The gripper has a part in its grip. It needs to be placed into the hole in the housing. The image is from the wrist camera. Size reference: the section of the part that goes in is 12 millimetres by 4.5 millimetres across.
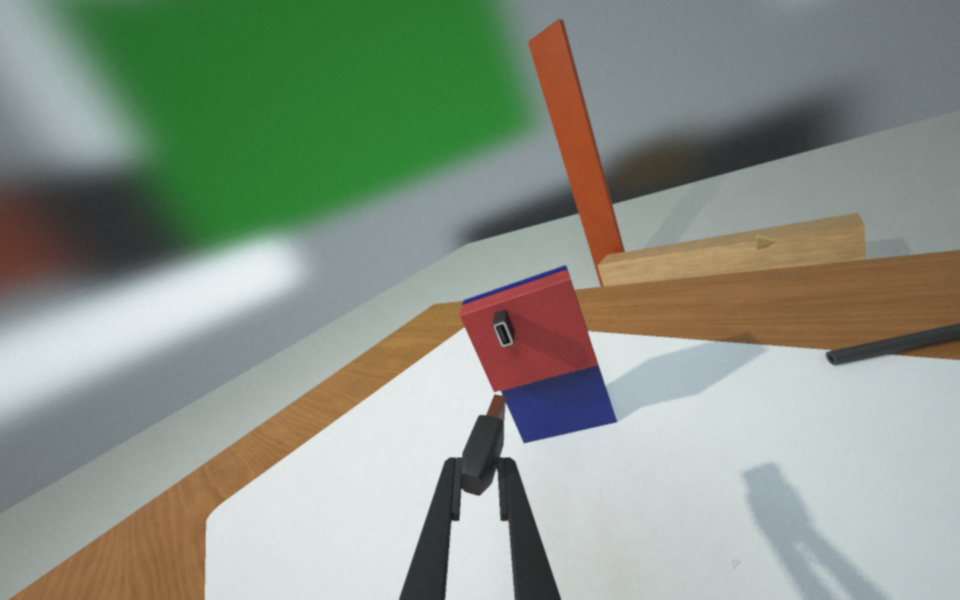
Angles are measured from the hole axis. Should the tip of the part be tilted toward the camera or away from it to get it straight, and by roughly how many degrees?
Away from the camera, 6°

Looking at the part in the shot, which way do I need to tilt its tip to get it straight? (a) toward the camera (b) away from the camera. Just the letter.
b

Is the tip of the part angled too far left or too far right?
Too far right

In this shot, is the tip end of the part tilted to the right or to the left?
It's tilted to the right.

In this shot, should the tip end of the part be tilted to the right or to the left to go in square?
It should be tilted to the left.

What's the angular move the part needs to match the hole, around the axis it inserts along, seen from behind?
22 degrees counterclockwise

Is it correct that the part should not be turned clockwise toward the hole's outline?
Yes

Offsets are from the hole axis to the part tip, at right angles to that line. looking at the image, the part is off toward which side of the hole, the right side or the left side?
the right side

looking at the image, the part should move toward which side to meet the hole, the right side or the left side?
the left side

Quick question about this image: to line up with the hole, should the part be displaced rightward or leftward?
It should be displaced leftward.
